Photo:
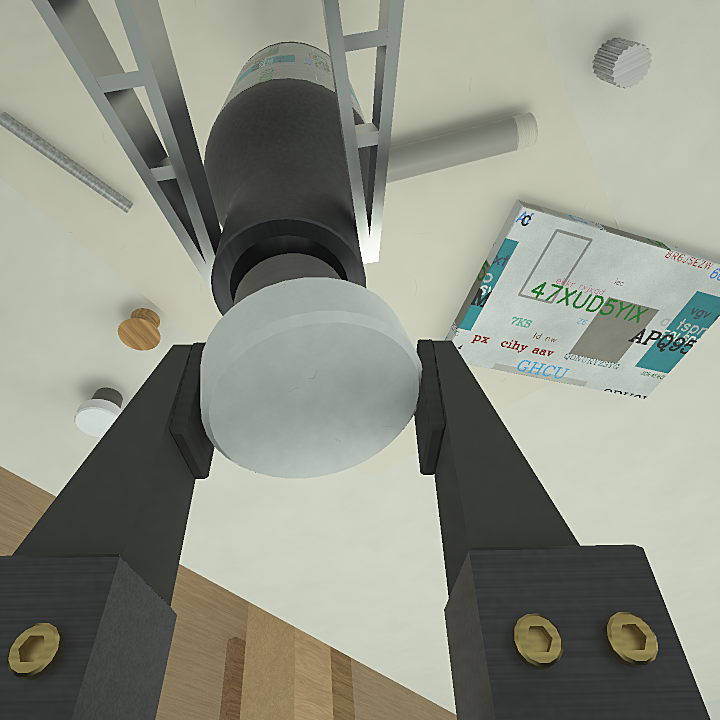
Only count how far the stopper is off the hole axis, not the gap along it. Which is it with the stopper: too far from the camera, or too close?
Too close to the camera, 1.5 mm.
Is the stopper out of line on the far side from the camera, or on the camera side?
On the camera side, 1.5 mm.
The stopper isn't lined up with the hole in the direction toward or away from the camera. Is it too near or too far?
Too near
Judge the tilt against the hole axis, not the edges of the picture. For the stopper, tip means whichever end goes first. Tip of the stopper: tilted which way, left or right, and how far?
9° to the left
